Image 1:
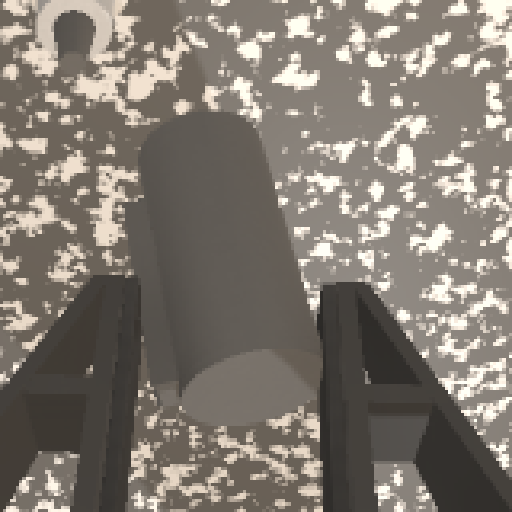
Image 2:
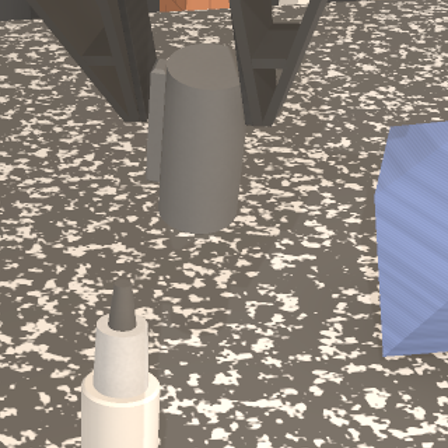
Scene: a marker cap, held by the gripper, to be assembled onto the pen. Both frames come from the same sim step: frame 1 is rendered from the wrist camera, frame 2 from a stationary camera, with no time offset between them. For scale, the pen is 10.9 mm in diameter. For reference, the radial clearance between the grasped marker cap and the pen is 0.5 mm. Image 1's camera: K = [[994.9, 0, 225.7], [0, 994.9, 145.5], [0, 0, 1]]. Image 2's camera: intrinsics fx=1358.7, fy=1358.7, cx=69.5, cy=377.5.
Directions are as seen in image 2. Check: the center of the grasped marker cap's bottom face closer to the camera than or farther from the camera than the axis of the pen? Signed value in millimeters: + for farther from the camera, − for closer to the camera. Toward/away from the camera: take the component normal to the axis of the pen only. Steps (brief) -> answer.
Image 2: leading end at [197, 210], pen at [123, 283]
Image 1: leading end at [199, 152], pen at [72, 63]
Let g be the gap along the axis, d the offset away from image 2's camera, and s the offset to the right in image 2
s ≈ 12.9 mm
In image 2 it looks 13.0 mm out along the axis: 0.89 g + 0.46 d - 0.01 s = 13.0
In image 1 it looks 8.8 mm out along the axis: 0.51 g - 0.76 d - 0.39 s = 8.8
Solving: g = 17.9 mm, d = -6.2 mm
Final answer: -6.2
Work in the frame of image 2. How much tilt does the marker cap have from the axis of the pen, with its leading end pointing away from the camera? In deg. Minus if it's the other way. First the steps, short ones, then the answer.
If it were straight, the marker cap would be seen about 66° from end-on
It's seen about 52° from end-on
Its tail end leans 66 - 52 = 14° closer to the camera, so its leading end points farther from the camera
Final answer: 14
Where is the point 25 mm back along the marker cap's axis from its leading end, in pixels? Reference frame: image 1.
[246, 350]
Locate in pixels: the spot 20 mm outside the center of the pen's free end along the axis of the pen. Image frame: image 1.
[67, 160]
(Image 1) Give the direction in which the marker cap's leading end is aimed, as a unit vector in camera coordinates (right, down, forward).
[-0.19, -0.73, 0.65]
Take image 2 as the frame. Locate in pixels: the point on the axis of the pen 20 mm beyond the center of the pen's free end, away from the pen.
[125, 183]
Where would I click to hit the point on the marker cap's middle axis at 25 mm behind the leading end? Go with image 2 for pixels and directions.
[207, 88]
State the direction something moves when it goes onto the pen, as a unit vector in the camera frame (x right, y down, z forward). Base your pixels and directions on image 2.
[0.00, 0.85, 0.52]
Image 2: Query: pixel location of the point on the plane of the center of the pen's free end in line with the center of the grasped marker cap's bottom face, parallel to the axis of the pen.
[192, 301]
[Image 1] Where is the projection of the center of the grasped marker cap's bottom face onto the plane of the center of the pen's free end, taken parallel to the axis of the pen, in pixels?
[188, 67]
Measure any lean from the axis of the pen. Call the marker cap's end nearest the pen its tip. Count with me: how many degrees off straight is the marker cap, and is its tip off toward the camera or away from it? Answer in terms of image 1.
12 degrees, toward the camera.
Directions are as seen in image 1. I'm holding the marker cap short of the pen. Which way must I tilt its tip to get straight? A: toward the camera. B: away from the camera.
B
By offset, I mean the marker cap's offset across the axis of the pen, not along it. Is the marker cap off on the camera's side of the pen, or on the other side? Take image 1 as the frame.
the other side
